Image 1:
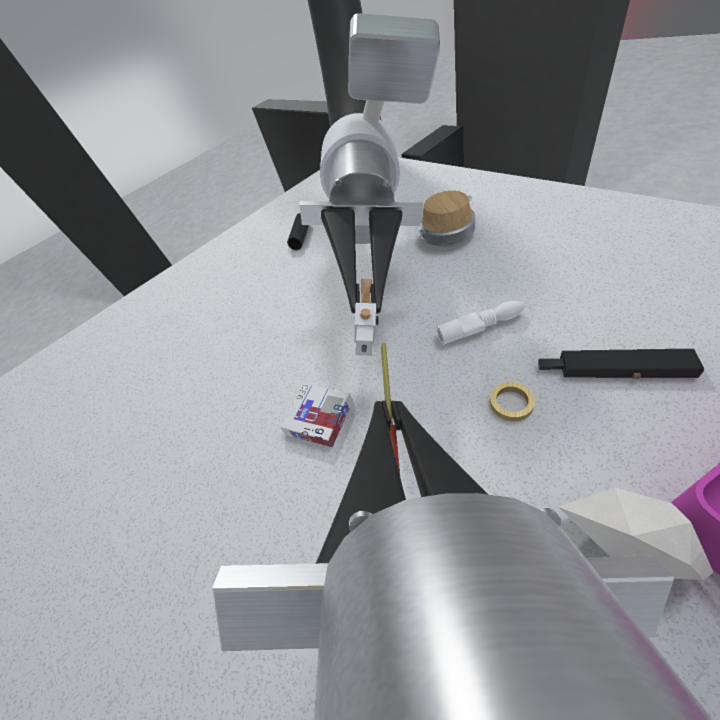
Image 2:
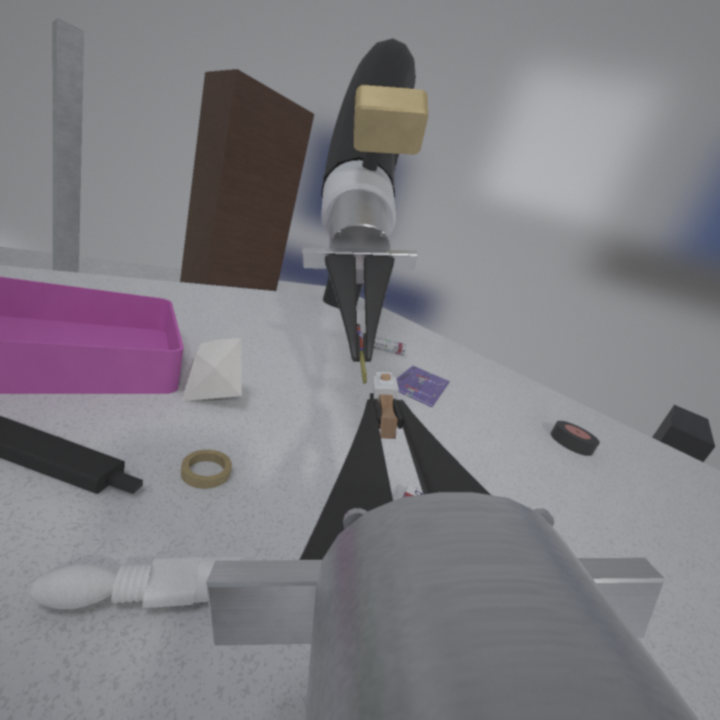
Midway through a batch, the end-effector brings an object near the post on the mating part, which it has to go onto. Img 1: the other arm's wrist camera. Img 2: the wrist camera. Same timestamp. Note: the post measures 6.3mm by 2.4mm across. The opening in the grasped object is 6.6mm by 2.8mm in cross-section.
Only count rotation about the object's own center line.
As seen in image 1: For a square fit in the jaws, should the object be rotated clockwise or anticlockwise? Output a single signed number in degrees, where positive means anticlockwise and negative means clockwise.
0
